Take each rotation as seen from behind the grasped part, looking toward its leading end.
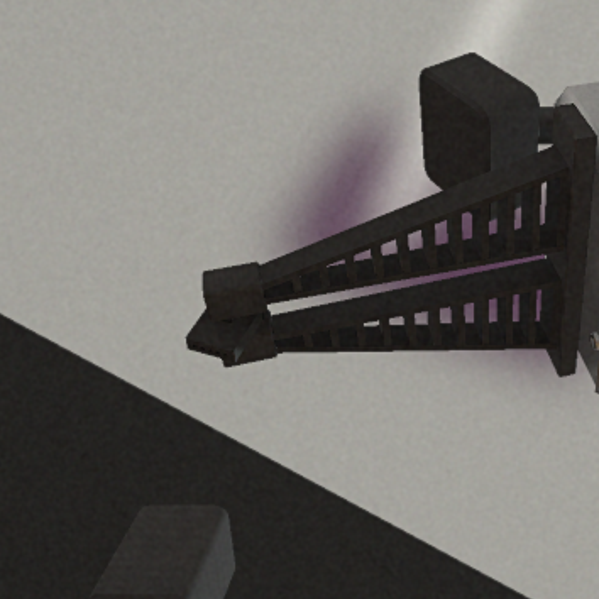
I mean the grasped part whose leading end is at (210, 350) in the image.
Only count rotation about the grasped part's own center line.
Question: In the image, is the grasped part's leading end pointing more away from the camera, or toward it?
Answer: toward
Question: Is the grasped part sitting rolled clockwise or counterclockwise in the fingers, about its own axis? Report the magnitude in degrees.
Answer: counterclockwise, 8 deg
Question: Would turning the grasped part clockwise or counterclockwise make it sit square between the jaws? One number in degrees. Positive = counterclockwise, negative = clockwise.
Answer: -8
